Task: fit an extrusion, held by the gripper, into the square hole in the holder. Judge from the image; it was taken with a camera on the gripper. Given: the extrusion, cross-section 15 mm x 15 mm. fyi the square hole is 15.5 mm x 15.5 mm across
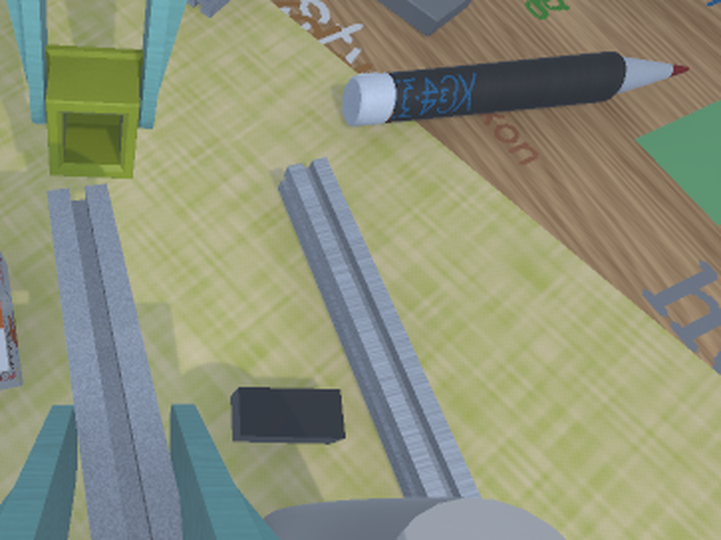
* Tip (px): (78, 210)
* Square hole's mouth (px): (92, 143)
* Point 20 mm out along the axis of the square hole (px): (90, 193)
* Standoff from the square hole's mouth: 16.4 mm
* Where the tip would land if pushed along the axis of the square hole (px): (81, 169)

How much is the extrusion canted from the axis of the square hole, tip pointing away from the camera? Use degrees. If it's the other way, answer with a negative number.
1

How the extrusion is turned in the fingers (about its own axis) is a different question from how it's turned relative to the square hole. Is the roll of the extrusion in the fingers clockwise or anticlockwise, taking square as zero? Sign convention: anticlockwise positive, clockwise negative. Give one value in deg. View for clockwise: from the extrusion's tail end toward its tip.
0

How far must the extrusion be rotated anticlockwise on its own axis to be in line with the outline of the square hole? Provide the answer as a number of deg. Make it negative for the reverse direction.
-4

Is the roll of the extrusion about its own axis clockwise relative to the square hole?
No

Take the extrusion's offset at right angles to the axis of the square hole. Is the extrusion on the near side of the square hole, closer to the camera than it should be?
No

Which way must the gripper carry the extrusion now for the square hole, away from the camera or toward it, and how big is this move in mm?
Toward the camera, 8.9 mm.
